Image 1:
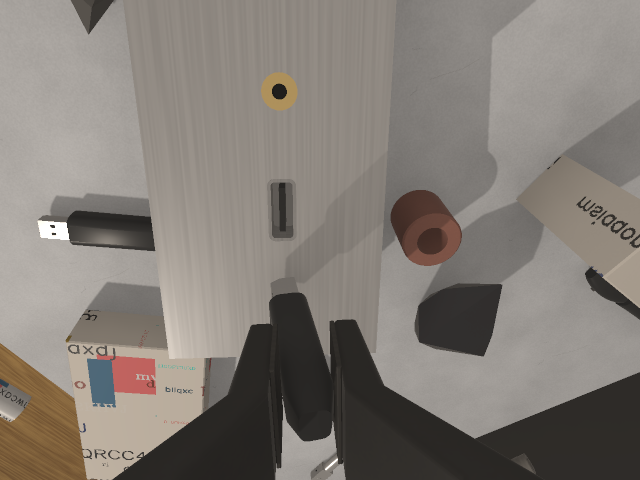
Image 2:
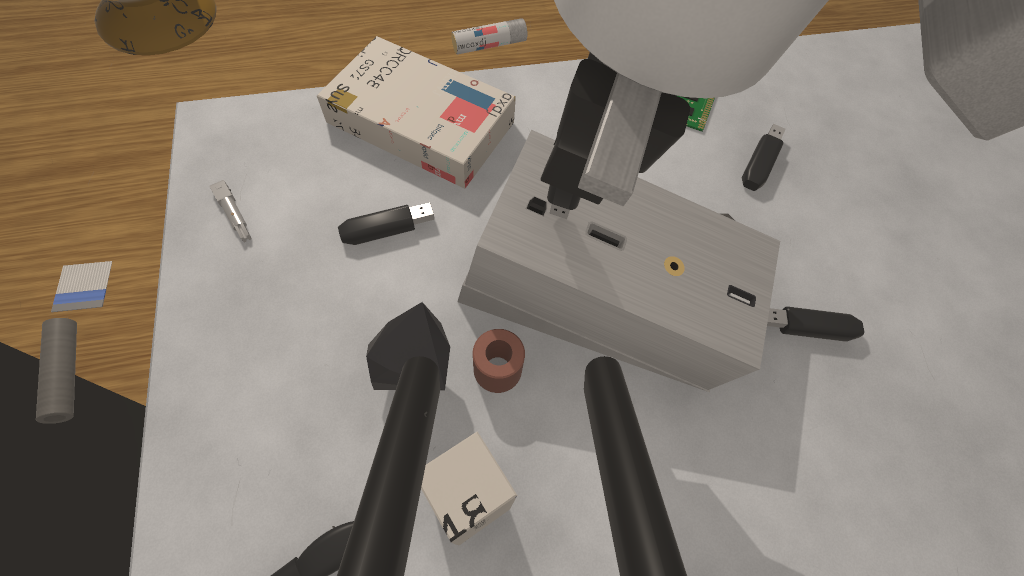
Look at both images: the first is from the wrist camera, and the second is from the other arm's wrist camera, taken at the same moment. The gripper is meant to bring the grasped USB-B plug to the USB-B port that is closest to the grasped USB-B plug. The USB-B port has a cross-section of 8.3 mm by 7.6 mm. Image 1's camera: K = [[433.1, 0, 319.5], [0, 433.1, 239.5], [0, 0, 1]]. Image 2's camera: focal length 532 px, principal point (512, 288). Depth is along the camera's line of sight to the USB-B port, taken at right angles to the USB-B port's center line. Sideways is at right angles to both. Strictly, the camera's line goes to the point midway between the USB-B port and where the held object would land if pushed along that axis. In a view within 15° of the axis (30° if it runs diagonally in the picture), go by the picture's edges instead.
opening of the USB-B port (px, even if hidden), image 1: (284, 311)
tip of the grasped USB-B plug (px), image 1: (282, 288)
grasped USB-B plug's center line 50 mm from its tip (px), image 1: (314, 420)
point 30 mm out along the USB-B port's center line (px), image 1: (282, 367)
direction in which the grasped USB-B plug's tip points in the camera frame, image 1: [-0.20, -0.44, 0.87]
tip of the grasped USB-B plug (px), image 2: (560, 209)
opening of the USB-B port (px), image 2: (537, 205)
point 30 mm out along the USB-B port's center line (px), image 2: (556, 165)
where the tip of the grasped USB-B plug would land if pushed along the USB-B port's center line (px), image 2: (558, 214)
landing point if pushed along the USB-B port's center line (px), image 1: (283, 283)

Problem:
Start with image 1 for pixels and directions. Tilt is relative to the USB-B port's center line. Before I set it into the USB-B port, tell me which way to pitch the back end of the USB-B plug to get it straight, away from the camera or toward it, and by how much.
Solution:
Toward the camera by 7°

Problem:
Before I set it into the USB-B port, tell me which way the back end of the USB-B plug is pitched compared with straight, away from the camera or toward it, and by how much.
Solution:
Away from the camera by 7°

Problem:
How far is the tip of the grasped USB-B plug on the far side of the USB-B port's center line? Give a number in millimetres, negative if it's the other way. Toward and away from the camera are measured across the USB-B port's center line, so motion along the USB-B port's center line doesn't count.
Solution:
-9.8

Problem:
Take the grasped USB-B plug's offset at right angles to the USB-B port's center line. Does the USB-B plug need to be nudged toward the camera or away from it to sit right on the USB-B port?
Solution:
Away from it

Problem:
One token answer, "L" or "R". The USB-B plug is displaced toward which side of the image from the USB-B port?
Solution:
L

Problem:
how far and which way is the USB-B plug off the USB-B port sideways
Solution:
0.9 mm left
